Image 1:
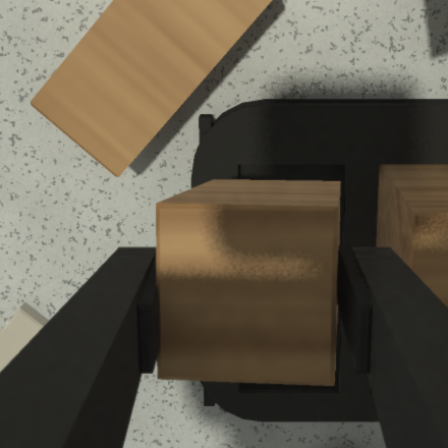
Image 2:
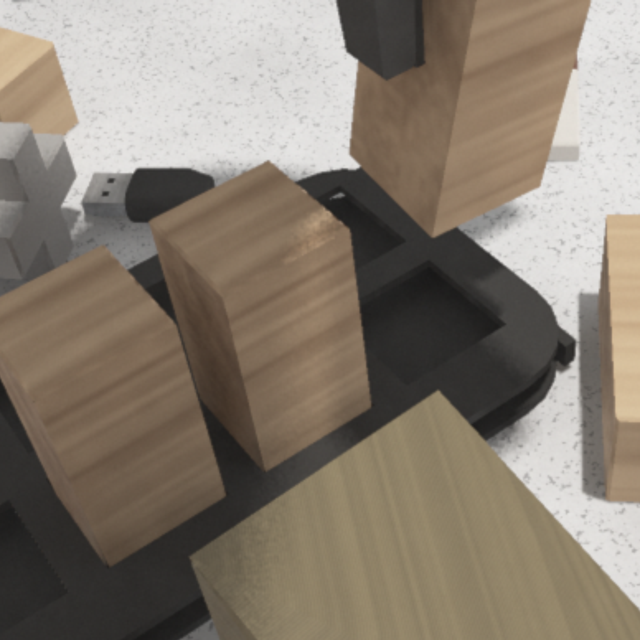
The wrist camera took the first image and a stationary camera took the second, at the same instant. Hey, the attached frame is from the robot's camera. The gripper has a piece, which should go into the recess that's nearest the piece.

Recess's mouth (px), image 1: (291, 217)
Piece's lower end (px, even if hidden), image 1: (276, 243)
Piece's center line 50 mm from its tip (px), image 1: (249, 287)
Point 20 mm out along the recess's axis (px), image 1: (294, 239)
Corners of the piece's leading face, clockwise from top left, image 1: (217, 182), (337, 184), (334, 303), (216, 299)
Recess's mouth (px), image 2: (418, 319)
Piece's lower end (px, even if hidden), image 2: (443, 173)
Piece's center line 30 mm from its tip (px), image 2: (468, 37)
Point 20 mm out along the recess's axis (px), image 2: (413, 250)
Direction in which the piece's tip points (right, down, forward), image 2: [-0.07, 0.61, 0.79]
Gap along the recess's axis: 39.7 mm
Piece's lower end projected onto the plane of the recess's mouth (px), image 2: (449, 321)
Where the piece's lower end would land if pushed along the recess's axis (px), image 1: (272, 198)
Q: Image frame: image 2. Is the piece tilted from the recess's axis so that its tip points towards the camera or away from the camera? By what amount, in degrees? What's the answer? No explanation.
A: Away, 3°
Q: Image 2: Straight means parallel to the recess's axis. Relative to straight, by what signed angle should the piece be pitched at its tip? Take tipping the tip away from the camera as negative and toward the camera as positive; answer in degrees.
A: +3°
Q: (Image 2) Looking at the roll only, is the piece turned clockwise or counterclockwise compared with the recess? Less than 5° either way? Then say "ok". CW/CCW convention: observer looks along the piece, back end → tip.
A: ok
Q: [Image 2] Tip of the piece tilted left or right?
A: Left
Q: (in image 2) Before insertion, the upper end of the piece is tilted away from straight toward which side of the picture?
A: Right
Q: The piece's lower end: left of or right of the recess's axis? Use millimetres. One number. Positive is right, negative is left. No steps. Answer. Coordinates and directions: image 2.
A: 6.6
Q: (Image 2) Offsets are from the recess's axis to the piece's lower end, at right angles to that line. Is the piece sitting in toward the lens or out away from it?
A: in
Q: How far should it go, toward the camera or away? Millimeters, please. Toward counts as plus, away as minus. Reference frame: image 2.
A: -1.0 mm
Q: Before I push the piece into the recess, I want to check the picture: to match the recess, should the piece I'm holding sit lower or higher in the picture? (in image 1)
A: lower
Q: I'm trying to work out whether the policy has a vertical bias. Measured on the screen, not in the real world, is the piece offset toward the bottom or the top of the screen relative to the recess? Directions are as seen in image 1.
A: Top
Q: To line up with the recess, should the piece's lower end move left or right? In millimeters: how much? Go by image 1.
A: Right, 4.8 mm
